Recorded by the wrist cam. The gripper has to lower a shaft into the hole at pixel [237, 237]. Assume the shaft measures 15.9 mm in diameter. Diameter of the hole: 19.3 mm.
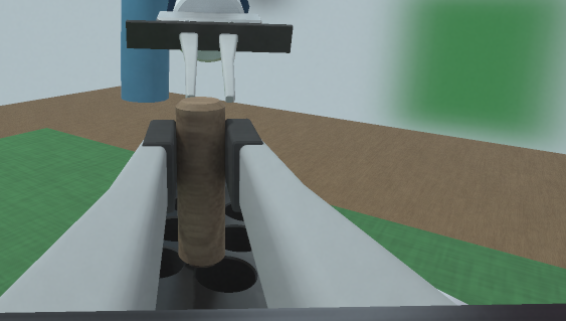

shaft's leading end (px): (201, 257)
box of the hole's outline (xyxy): [212, 225, 263, 251]
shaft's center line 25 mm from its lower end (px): (201, 188)
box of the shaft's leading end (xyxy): [183, 248, 219, 267]
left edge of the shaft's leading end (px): (183, 257)
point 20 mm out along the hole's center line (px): (239, 186)
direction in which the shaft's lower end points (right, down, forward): [0.01, 0.98, 0.18]
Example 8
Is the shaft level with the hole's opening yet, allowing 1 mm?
yes
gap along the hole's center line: 0.4 mm
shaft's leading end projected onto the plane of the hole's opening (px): (201, 258)
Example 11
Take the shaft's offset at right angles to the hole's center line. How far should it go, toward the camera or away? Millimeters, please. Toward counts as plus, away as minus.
-16.1 mm
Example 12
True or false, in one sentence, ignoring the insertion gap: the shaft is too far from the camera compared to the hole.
False, it is not too far from the camera.
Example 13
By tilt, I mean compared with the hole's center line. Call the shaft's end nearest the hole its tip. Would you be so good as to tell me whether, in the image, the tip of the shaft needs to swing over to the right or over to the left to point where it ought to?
It needs to swing 2.0° over to the left.
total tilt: 2.0°
